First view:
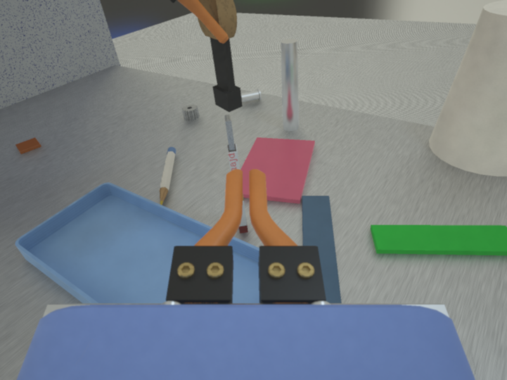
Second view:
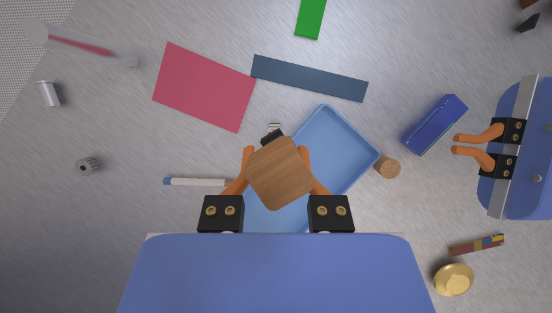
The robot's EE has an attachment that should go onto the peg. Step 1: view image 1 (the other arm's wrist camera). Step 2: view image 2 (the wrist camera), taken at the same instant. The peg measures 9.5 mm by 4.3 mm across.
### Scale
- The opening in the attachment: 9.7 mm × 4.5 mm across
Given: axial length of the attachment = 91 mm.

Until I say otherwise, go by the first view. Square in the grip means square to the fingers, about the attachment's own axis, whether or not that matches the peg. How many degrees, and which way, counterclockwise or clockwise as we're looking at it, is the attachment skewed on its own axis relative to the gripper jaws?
31.1 degrees counterclockwise
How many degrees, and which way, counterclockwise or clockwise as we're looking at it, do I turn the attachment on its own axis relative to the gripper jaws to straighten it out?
31.1 degrees clockwise
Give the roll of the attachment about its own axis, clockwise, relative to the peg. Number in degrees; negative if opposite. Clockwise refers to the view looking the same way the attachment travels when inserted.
-31.1
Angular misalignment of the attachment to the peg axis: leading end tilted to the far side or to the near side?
Far side
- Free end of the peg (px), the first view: (227, 116)
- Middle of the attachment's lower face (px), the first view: (228, 105)
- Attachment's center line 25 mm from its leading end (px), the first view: (223, 69)
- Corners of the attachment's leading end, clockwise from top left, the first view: (215, 104), (228, 99), (242, 106), (228, 112)
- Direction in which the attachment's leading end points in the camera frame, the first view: [0.09, 0.77, 0.63]
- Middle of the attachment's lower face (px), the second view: (273, 139)
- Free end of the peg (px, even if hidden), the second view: (273, 140)
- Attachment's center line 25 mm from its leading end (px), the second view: (274, 146)
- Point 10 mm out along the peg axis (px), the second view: (273, 142)
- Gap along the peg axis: 8 mm
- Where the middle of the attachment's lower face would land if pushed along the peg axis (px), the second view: (273, 138)
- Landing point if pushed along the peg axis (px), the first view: (230, 116)
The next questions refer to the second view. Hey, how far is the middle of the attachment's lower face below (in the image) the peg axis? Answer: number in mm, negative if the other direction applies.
-2
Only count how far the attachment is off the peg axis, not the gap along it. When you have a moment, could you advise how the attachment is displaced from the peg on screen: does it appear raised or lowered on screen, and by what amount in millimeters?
Raised, 2 mm
